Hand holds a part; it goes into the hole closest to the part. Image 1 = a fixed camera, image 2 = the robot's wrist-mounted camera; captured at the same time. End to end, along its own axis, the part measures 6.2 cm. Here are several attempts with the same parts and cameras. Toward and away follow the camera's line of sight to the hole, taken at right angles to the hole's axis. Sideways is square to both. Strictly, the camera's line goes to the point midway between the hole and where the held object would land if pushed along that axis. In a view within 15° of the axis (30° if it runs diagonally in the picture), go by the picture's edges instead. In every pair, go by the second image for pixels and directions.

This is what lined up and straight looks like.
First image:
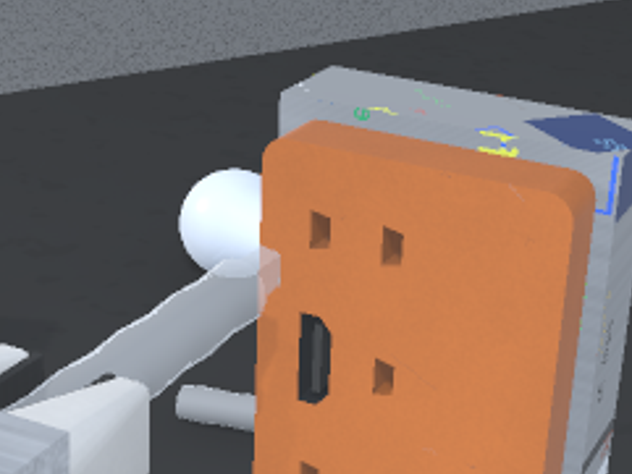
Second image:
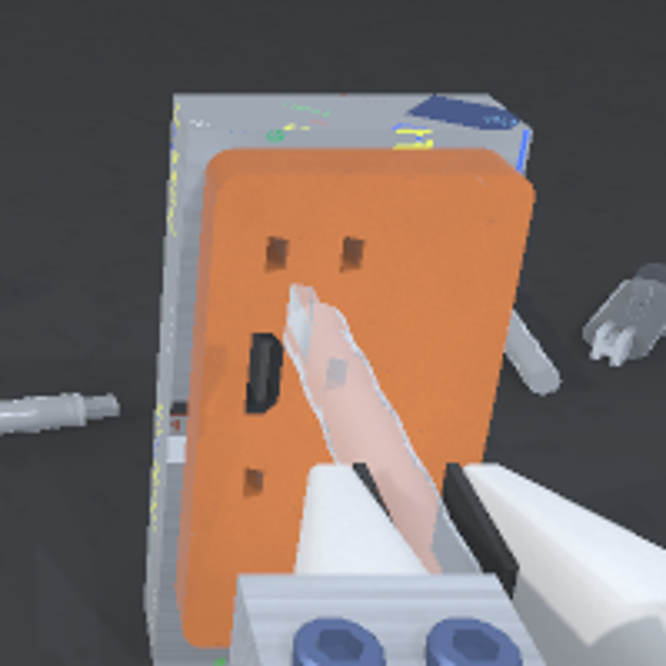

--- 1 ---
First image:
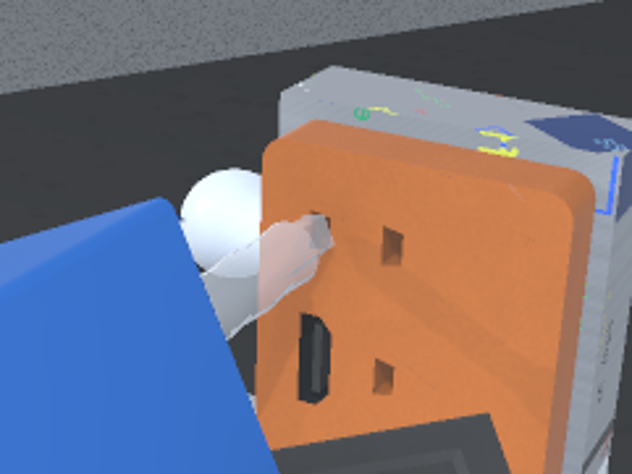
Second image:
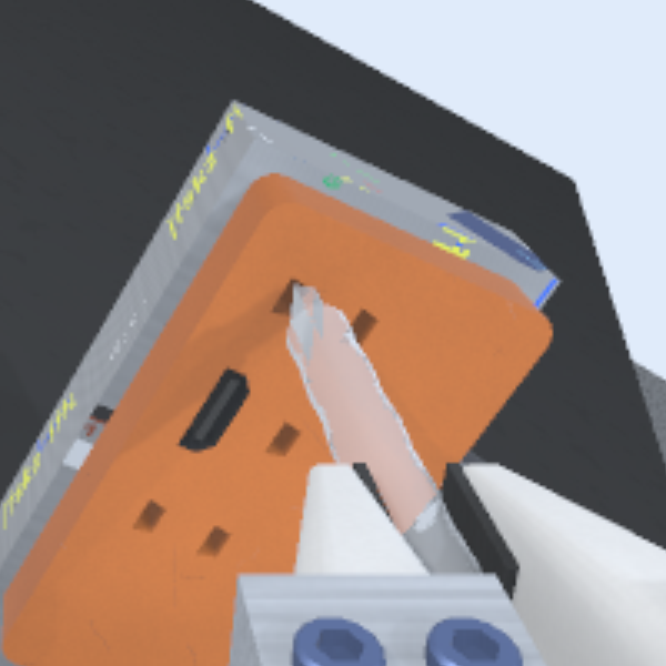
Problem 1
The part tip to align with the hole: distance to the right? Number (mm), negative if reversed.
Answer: -1.2
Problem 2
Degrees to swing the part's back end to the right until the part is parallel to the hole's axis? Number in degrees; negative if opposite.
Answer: 0
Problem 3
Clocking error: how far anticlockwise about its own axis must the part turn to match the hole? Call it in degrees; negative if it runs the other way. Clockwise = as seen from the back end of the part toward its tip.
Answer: -25
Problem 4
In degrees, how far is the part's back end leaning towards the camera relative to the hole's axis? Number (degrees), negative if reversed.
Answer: 0
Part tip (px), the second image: (302, 302)
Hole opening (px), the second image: (291, 298)
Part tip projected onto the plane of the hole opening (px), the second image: (299, 296)
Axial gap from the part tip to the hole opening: 1.6 mm

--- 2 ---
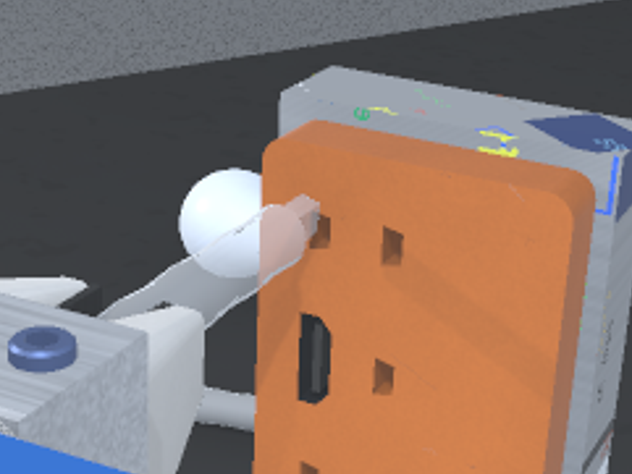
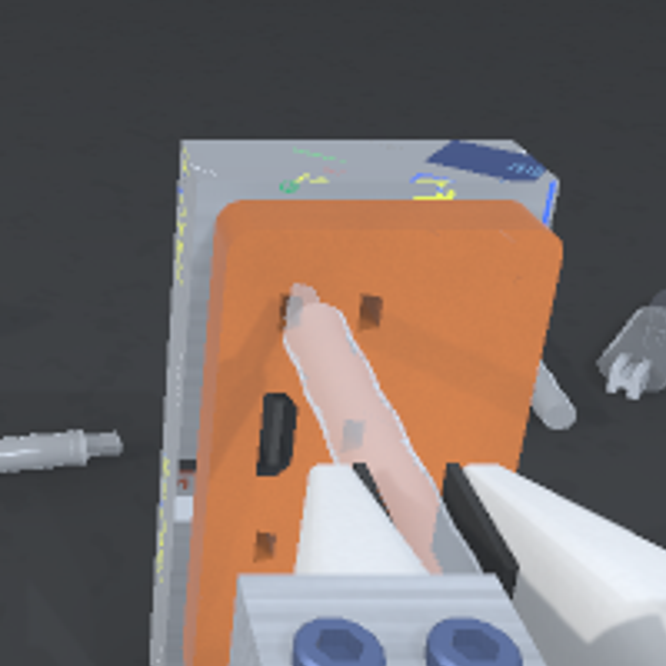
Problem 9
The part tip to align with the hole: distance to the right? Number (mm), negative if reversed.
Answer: -1.7
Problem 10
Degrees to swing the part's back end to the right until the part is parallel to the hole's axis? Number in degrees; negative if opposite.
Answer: 0
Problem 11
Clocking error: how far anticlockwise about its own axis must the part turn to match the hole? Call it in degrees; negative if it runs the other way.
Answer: +6
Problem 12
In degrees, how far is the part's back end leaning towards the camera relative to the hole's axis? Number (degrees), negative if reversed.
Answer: 0
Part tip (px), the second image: (299, 300)
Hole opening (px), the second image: (290, 312)
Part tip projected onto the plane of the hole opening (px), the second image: (293, 288)
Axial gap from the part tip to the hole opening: 3.7 mm
